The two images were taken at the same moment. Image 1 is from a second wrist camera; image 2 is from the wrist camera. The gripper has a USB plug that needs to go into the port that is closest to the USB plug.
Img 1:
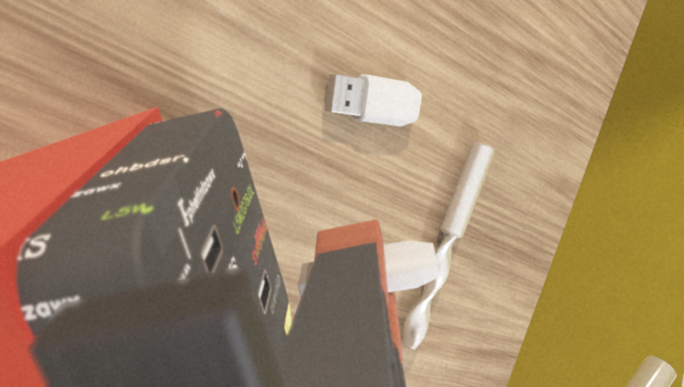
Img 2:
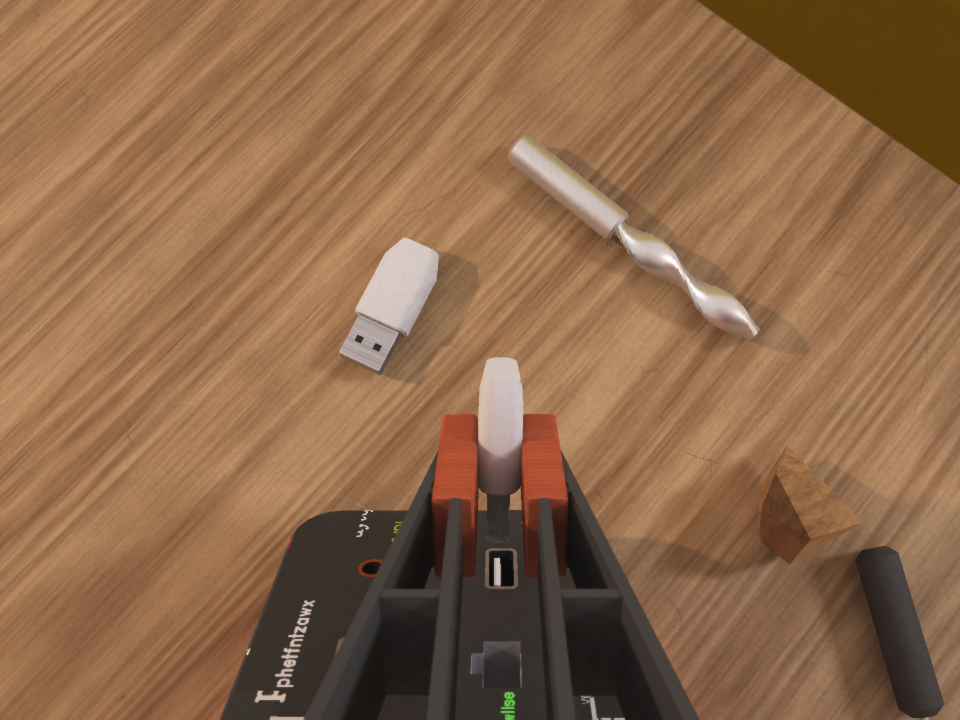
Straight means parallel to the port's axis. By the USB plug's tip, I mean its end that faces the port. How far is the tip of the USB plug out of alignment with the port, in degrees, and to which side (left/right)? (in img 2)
2 degrees, left

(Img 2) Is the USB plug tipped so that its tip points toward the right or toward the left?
Its tip points toward the left.

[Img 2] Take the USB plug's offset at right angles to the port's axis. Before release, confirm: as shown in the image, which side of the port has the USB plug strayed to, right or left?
Left

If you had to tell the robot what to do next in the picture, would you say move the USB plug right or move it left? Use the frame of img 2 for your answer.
I'd say move it right.
